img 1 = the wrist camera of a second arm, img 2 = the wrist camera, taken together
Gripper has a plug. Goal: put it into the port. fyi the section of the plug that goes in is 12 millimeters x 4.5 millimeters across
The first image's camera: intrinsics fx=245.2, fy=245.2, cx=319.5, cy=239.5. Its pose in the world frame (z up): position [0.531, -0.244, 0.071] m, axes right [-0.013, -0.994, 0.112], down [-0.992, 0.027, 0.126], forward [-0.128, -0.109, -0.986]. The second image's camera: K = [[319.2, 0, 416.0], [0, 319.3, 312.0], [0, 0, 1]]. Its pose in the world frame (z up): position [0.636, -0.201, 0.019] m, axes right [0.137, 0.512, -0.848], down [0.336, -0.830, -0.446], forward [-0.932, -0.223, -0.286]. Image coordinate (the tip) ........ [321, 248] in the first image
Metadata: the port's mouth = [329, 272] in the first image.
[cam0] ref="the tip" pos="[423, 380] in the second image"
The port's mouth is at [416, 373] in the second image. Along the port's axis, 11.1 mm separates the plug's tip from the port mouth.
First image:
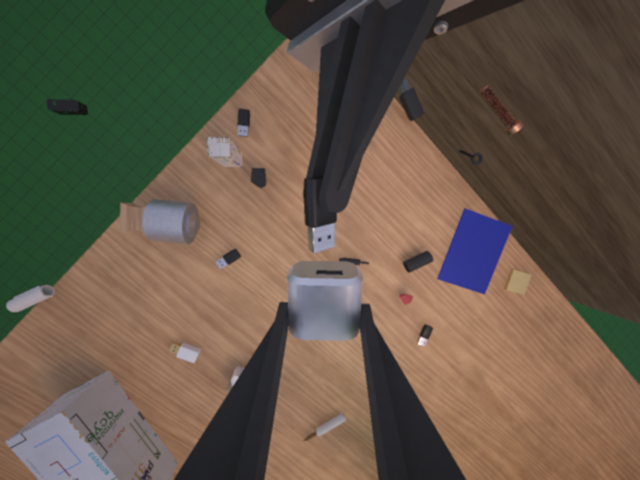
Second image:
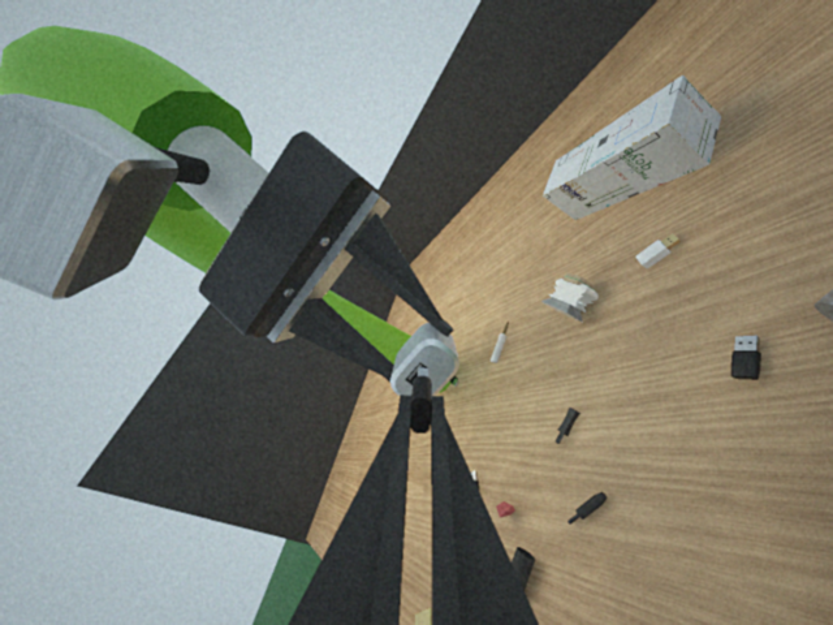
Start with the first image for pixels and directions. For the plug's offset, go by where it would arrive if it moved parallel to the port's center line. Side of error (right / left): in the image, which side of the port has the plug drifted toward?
Left
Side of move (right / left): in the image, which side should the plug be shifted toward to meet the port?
Right
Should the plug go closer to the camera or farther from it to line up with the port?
Closer
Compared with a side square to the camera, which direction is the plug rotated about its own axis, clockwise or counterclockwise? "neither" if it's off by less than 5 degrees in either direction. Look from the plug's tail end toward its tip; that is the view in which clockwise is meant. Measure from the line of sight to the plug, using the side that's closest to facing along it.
Counterclockwise
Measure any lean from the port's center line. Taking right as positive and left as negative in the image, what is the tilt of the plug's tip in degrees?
2°
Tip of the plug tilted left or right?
Right
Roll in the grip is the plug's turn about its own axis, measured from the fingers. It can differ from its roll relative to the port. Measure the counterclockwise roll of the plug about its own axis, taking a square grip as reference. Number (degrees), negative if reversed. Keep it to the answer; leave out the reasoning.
0
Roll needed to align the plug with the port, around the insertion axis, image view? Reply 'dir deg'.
cw 38
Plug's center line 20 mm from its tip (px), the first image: [320, 205]
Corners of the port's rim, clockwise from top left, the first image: [316, 270], [342, 270], [343, 275], [315, 274]
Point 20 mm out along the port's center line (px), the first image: [330, 231]
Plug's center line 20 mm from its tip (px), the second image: [421, 401]
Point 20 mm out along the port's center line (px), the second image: [414, 394]
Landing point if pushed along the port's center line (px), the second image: [423, 370]
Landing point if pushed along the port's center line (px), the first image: [321, 270]
